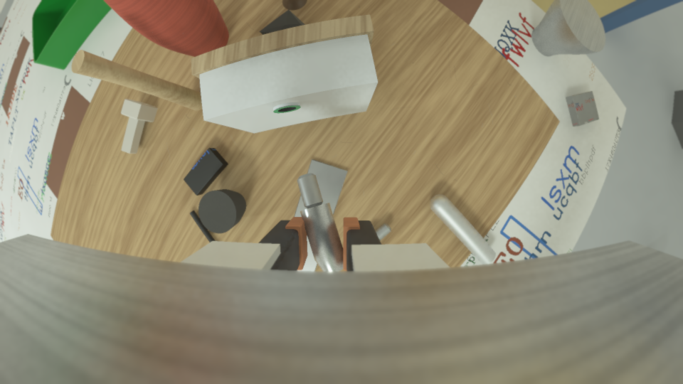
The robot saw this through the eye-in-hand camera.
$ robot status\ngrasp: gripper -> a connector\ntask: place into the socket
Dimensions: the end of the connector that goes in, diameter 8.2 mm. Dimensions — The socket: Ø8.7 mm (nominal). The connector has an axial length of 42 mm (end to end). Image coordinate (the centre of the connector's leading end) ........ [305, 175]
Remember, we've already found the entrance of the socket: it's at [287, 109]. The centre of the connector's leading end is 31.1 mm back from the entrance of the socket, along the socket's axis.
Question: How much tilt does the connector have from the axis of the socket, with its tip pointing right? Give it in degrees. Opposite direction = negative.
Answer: -5
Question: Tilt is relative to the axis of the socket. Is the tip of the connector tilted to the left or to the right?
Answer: The tip is tilted to the left.
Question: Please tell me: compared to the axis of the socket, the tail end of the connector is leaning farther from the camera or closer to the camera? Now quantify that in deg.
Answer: closer, 10°
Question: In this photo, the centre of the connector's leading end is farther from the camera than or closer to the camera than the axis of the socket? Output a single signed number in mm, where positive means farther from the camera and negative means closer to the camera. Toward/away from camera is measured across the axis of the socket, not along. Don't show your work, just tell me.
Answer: -8.9
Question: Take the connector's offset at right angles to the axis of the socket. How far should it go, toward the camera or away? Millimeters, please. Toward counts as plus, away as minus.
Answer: -8.9 mm
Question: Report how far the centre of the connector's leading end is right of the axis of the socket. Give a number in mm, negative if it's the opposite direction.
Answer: 3.1
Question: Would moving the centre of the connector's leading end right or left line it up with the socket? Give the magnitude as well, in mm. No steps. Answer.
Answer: left, 3.1 mm
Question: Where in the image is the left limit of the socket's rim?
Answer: [277, 111]
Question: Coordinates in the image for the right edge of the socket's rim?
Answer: [296, 107]
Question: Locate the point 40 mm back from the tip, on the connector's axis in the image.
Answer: [332, 265]
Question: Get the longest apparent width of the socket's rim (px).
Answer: 19 px
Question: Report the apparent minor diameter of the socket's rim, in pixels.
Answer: 4 px
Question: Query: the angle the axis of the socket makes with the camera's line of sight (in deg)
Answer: 78°
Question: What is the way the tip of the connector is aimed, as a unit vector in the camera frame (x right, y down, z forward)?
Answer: [-0.28, -0.96, 0.04]
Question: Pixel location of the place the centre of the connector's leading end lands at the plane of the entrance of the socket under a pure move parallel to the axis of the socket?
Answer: [293, 103]
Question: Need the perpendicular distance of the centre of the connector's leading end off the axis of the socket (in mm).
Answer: 9.5 mm
